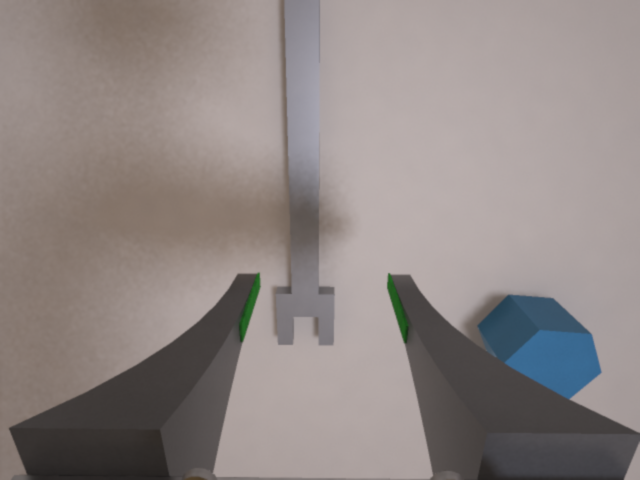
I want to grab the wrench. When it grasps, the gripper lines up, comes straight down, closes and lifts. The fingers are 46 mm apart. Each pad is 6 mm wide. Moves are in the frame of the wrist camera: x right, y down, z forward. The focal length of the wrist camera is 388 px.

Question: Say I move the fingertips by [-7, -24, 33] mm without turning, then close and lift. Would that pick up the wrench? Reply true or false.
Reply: false

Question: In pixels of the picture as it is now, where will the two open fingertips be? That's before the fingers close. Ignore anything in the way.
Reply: [256, 217] and [359, 218]

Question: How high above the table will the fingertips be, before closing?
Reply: 11 mm

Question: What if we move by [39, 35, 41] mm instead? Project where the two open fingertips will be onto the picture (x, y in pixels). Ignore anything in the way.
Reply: [356, 345] and [454, 345]

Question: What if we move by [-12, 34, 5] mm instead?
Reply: [230, 367] and [353, 368]

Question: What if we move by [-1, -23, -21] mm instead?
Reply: [244, 212] and [394, 213]

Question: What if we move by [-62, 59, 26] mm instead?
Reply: [124, 410] and [231, 411]
